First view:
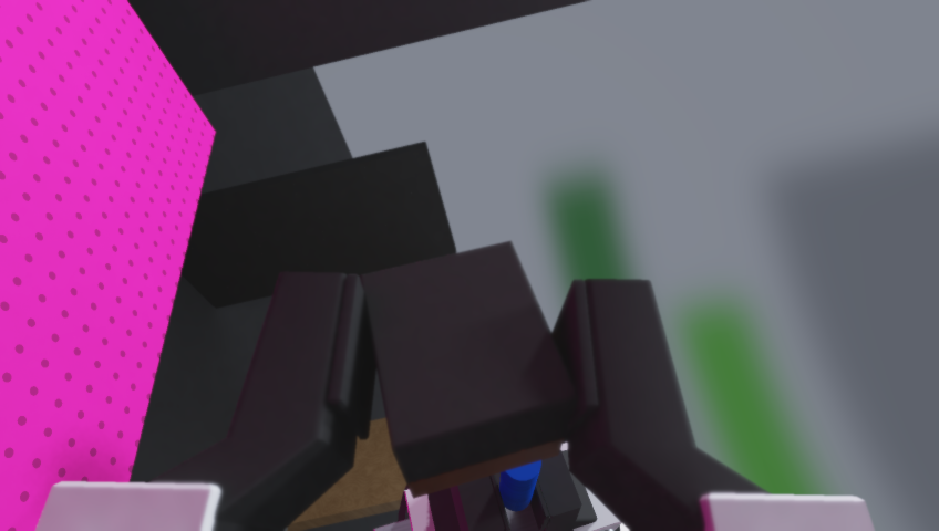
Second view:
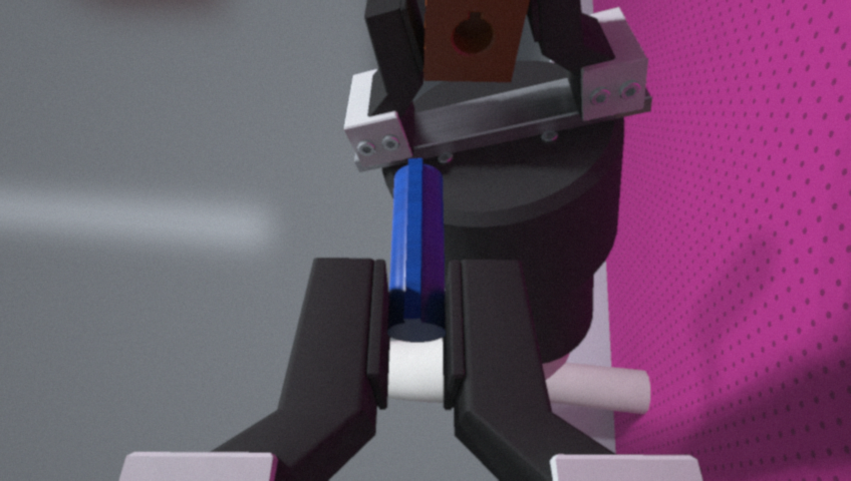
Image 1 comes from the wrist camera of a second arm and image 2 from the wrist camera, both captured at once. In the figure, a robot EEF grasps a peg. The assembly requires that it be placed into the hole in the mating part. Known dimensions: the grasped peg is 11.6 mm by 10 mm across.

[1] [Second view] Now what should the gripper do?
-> Roll the peg 7° clockwise, as seen from its rear end. Shift the peg 13.4 mm right. Then guide it straight in.
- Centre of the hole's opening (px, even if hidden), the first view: (464, 398)
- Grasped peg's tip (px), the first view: (521, 460)
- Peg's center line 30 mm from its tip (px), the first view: (515, 491)
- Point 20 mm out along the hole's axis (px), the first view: (467, 437)
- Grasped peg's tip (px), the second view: (418, 179)
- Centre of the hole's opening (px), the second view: (473, 38)
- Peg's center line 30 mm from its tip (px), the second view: (416, 316)
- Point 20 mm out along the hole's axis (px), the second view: (477, 92)
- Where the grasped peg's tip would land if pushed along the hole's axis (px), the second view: (420, 39)
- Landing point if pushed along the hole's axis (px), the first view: (536, 382)
